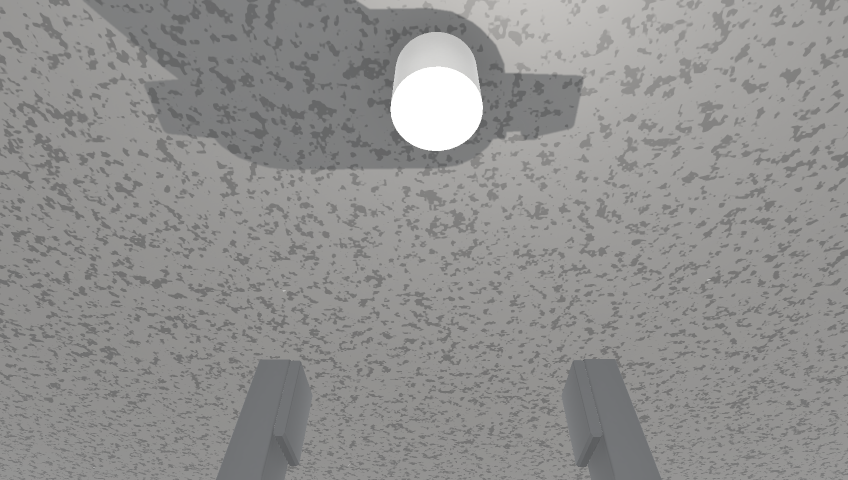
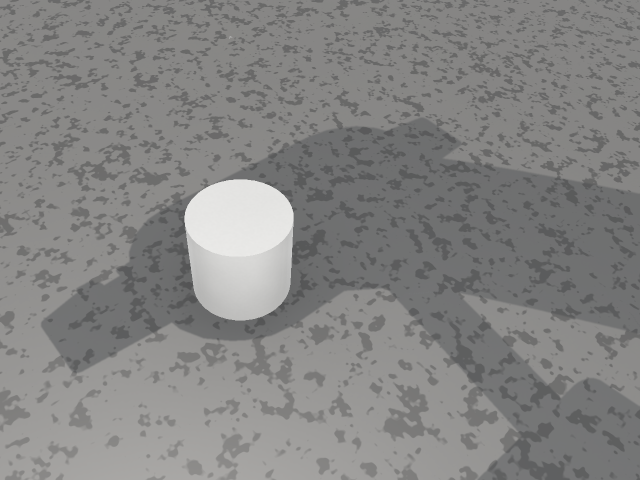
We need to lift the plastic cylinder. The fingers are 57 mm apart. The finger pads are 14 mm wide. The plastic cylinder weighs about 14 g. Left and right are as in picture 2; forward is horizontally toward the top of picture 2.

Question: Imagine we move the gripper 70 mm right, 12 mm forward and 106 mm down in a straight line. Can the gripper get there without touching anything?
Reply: No.
